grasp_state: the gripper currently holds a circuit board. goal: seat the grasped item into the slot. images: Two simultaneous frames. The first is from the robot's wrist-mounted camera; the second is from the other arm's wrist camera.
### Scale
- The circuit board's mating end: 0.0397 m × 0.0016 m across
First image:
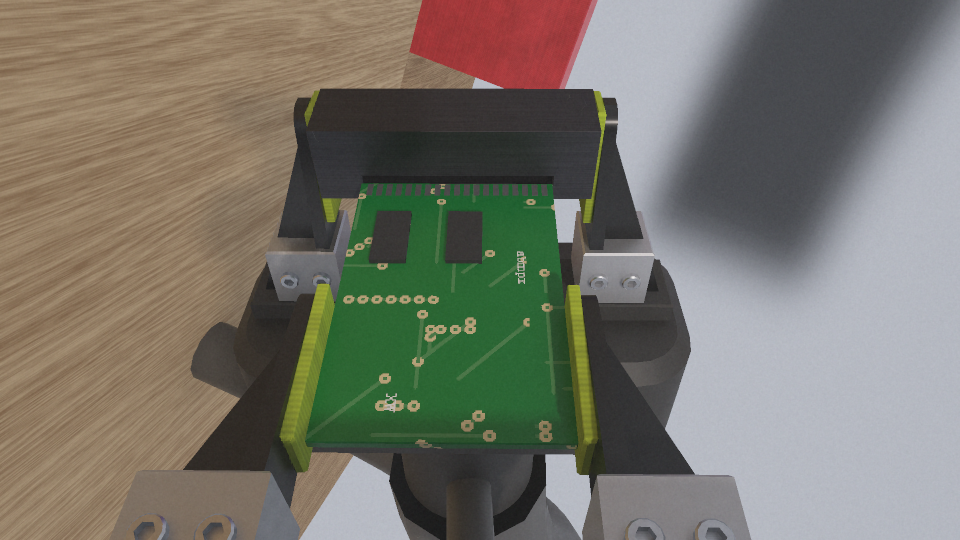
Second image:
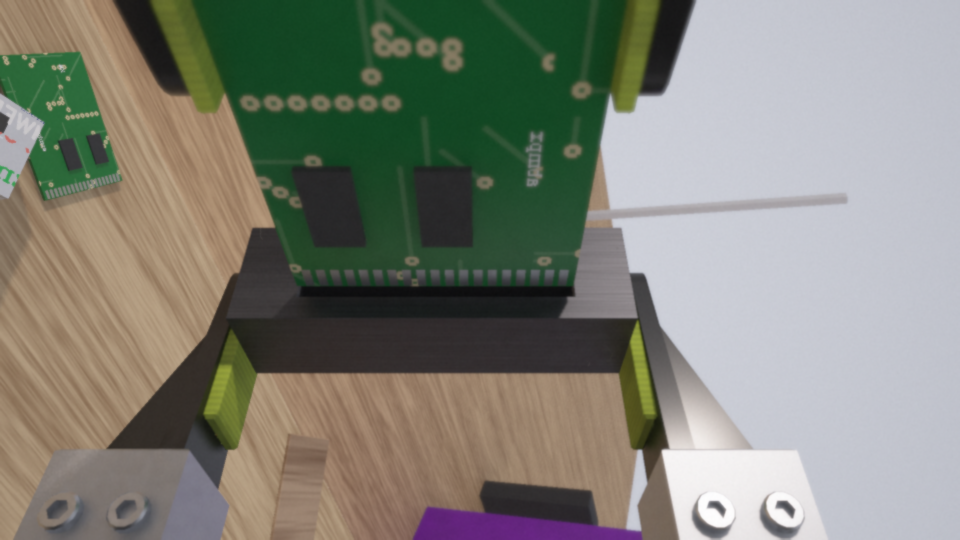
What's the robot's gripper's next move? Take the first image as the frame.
It's lined up and straight, so push it straight in.
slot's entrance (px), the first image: (457, 180)
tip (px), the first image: (456, 186)
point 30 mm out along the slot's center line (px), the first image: (451, 285)
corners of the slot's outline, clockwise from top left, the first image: (361, 176), (552, 177), (551, 184), (363, 184)
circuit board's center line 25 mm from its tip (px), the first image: (451, 272)
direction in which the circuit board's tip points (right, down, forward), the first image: [0.01, -0.72, 0.69]
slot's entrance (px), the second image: (436, 290)
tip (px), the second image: (435, 282)
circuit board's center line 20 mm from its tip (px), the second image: (426, 182)
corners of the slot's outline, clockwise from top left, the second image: (300, 284), (572, 284), (573, 295), (298, 295)
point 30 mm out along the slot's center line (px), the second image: (421, 128)
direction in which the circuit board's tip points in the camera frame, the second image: [0.00, 0.62, 0.79]
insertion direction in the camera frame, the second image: [0.00, 0.62, 0.79]
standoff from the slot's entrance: 2 mm
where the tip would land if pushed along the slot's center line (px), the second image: (436, 290)
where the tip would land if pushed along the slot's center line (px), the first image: (457, 180)
